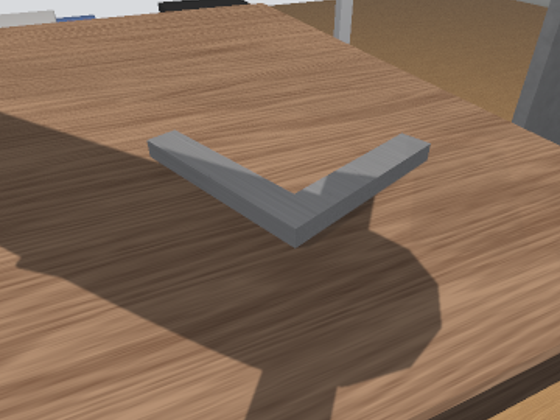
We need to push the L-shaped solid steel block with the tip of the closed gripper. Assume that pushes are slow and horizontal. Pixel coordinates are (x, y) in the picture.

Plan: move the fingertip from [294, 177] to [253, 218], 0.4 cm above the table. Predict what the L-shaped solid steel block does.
It slides along with almost no turn.
